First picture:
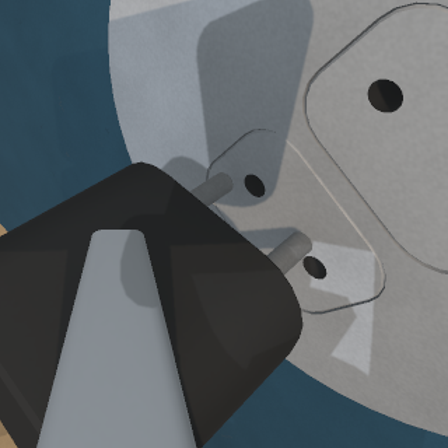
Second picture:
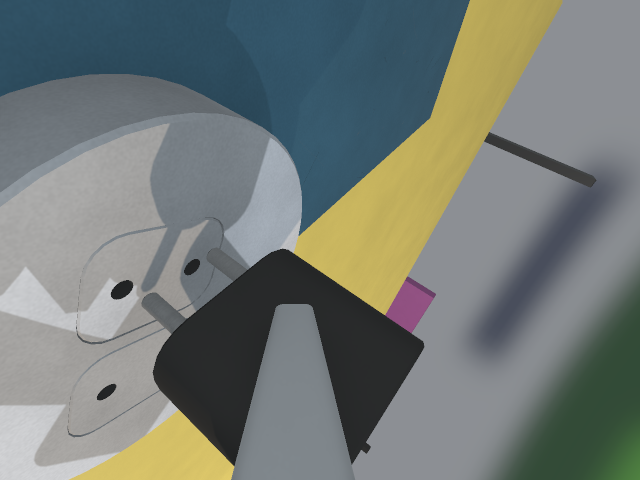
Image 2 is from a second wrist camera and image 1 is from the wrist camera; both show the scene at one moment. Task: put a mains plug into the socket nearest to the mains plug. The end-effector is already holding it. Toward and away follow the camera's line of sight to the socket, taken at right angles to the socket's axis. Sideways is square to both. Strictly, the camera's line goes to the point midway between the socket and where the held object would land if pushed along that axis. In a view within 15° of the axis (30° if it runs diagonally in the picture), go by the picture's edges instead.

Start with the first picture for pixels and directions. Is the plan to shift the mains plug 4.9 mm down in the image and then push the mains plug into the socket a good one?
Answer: No. Roll the mains plug 25° clockwise, as seen from its rear end. Then make that move, and slide it straight in.

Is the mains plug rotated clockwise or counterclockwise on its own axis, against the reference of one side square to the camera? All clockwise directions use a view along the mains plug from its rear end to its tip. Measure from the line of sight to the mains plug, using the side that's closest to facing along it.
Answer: Counterclockwise
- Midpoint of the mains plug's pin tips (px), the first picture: (262, 209)
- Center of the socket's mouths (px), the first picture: (284, 226)
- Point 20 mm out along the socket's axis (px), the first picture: (215, 282)
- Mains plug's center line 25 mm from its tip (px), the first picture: (170, 279)
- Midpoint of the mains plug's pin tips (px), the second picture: (182, 274)
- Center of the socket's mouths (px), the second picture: (160, 277)
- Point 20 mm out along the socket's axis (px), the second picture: (218, 326)
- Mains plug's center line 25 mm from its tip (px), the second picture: (254, 334)
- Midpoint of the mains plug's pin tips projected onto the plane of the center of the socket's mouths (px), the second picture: (177, 271)
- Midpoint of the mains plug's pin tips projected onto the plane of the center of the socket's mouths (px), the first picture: (268, 205)

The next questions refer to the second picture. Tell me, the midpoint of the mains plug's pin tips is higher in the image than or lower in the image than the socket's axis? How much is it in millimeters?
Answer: 3.7 mm higher

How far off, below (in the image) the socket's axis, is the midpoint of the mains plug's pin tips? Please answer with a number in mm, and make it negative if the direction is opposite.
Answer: -3.7
